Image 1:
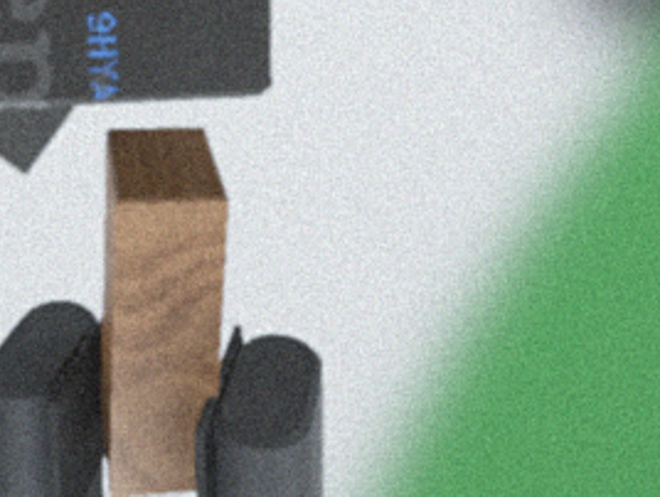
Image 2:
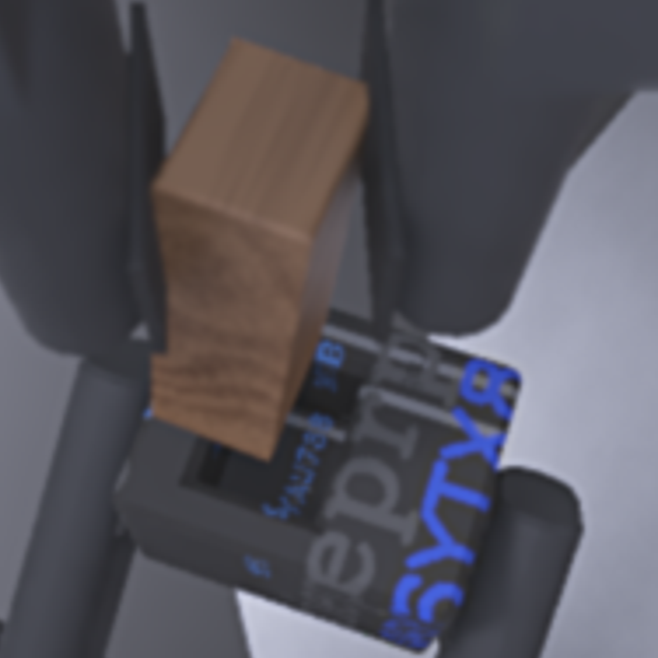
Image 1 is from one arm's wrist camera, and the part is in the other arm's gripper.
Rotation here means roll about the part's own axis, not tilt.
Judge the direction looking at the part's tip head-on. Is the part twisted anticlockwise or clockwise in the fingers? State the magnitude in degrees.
Anticlockwise, 23 degrees

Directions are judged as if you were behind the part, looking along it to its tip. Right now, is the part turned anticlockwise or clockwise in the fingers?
Clockwise

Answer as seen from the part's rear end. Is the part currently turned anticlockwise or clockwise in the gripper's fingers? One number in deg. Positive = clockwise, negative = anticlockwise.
+23

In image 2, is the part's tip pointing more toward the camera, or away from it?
Away

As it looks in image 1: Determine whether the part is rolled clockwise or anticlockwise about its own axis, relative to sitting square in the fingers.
Anticlockwise
